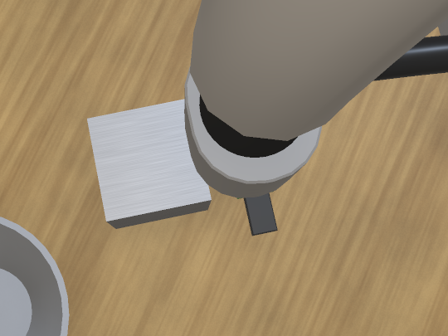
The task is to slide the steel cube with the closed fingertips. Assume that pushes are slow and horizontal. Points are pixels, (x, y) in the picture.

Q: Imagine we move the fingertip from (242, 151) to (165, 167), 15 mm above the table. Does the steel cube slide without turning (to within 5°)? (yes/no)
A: yes

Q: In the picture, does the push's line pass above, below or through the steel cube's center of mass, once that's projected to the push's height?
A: Through it

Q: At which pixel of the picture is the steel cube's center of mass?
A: (150, 166)

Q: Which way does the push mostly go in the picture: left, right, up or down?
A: left
